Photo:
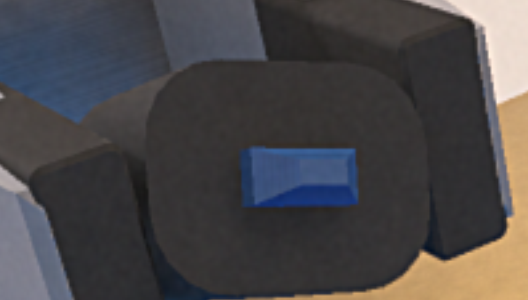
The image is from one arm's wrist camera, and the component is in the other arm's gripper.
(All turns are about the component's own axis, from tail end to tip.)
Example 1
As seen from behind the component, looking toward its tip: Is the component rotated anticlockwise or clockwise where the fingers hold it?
anticlockwise
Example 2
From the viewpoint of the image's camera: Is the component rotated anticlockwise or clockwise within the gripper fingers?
clockwise
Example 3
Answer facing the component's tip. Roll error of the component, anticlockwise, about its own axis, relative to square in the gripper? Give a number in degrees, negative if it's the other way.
-19
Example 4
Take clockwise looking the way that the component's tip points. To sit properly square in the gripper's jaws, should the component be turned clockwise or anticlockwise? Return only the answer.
clockwise
